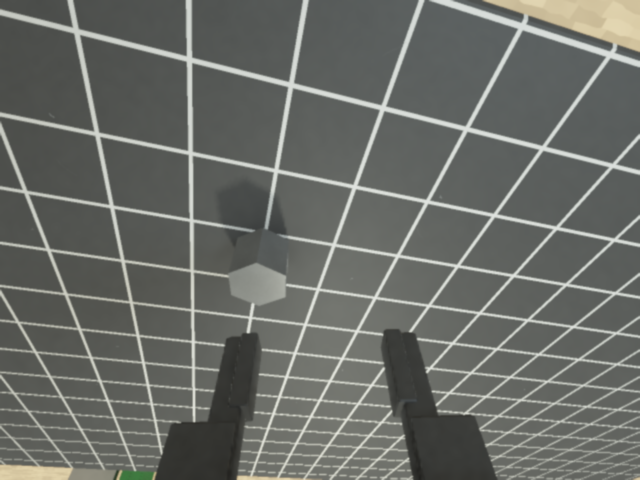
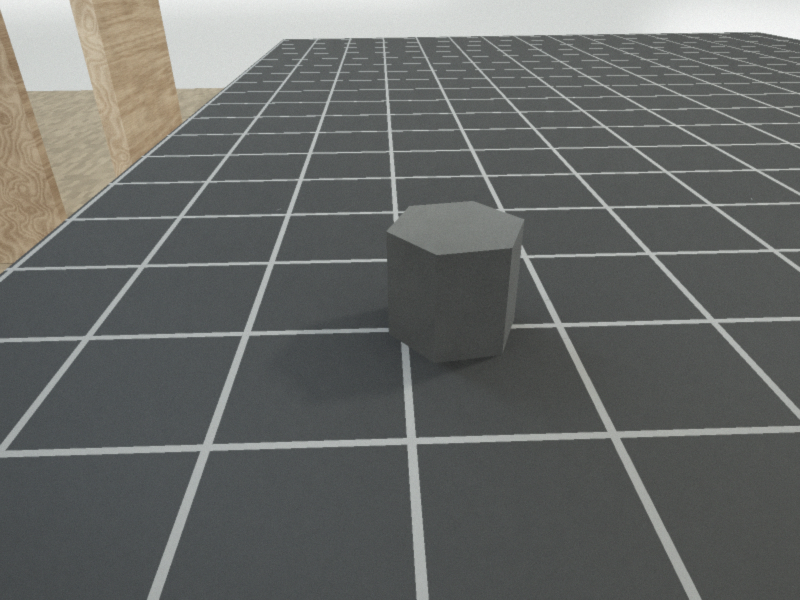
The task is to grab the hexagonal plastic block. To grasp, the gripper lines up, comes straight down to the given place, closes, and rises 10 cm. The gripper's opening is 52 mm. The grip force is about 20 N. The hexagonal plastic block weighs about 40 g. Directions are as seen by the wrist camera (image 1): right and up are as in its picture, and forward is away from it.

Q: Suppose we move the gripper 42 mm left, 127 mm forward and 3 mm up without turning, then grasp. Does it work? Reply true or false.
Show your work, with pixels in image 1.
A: Open fingertips: (237, 289) and (301, 287)
Their height above the table: 8 mm
Way in: clear.
Between the pads: nothing. They close 8 mm to the side of it.
Answer: false

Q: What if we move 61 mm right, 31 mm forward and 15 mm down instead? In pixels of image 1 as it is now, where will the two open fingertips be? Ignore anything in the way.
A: (387, 351) and (486, 348)

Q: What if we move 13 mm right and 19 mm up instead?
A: (290, 296) and (411, 293)
